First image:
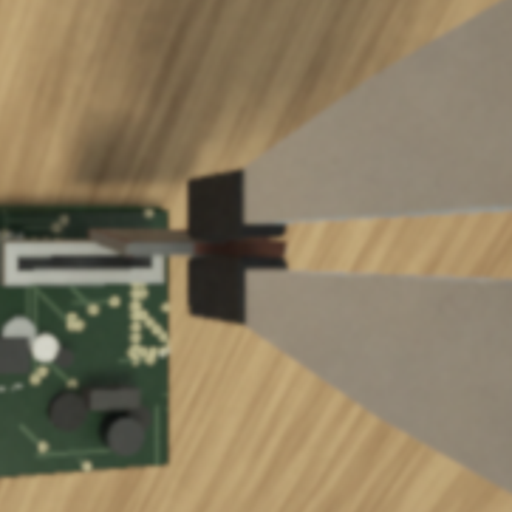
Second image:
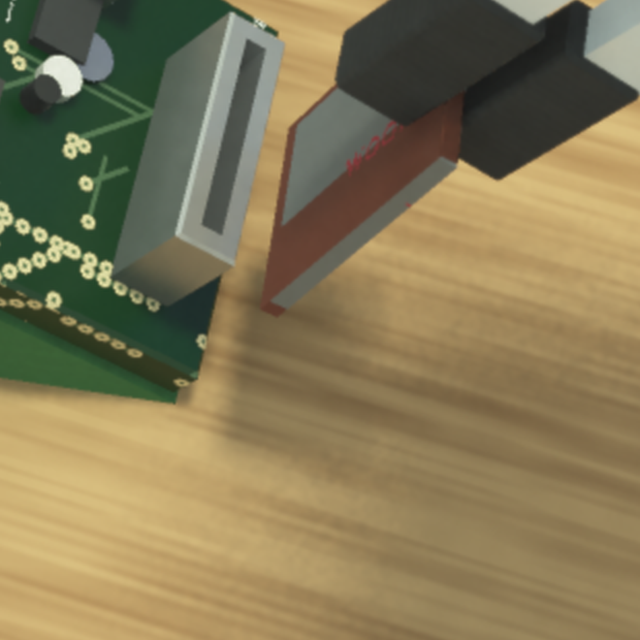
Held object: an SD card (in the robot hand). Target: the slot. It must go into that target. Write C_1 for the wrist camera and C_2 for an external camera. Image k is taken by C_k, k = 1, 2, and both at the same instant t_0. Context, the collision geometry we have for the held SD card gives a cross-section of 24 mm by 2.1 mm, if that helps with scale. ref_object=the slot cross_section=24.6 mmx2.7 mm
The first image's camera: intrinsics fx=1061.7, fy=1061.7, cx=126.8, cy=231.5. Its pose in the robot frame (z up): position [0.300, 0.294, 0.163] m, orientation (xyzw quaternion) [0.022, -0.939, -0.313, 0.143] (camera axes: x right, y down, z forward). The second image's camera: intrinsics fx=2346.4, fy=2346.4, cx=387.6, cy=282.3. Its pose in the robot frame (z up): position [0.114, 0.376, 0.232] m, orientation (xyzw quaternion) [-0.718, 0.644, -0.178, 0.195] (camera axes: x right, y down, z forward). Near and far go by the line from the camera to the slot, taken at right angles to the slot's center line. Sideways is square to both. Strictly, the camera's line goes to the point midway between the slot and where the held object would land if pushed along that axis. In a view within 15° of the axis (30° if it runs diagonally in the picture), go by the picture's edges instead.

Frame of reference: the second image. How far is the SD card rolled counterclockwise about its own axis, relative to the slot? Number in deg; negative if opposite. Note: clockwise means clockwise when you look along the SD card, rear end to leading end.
0.0
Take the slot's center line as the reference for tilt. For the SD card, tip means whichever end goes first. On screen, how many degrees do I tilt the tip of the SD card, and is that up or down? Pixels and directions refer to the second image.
6.9°, up
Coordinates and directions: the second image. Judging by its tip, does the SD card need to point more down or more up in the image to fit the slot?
up
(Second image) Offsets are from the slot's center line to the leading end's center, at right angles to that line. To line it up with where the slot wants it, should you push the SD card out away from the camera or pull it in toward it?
Push out
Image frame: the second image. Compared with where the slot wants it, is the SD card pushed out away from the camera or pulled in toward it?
Pulled in
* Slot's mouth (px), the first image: [86, 262]
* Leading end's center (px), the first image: [157, 235]
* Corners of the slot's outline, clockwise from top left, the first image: [17, 255], [152, 254], [152, 269], [17, 271]
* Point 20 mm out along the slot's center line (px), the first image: [121, 265]
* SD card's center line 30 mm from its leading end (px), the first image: [204, 248]
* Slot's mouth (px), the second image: [234, 134]
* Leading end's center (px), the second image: [282, 220]
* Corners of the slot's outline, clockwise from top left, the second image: [246, 38], [266, 49], [222, 235], [201, 224]
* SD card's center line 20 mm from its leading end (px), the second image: [388, 126]
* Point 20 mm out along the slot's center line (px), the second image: [342, 61]
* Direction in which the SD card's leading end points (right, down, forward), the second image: [-0.56, 0.45, 0.70]
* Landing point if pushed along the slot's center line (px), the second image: [250, 240]
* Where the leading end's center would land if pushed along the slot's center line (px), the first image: [145, 235]
